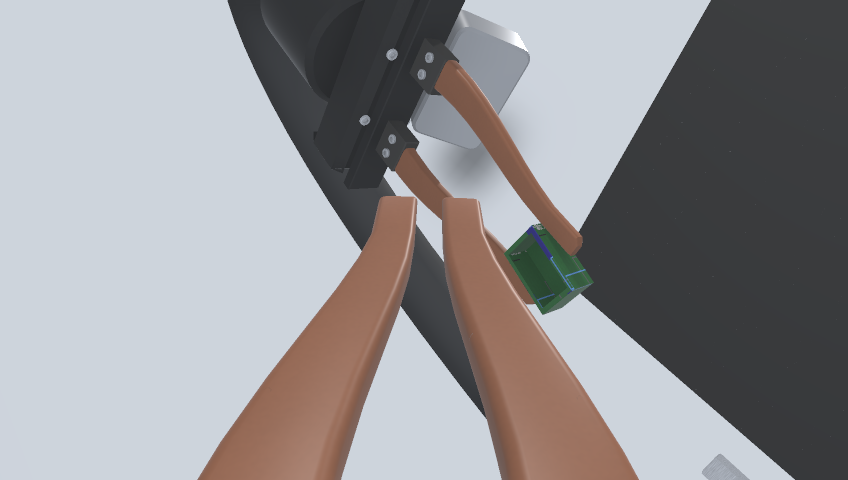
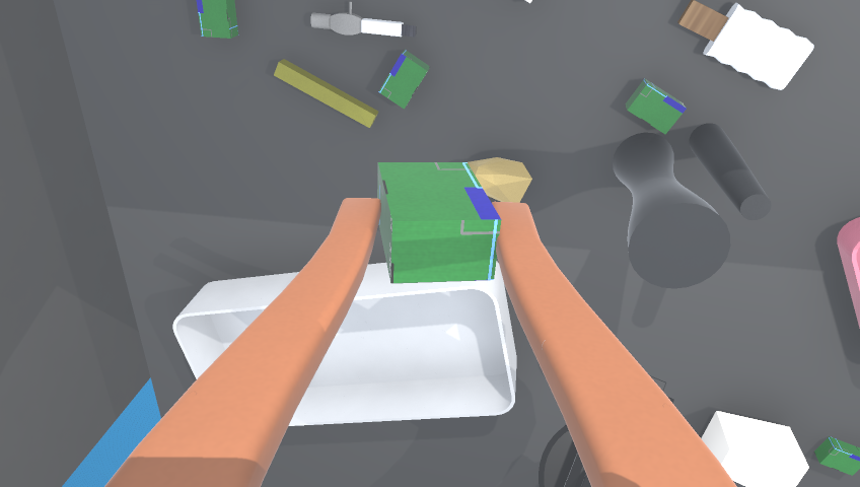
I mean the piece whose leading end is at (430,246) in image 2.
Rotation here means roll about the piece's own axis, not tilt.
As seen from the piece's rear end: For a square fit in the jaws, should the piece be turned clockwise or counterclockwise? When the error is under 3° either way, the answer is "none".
Clockwise

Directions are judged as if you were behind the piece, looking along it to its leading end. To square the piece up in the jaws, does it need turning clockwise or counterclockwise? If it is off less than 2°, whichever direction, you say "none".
Clockwise
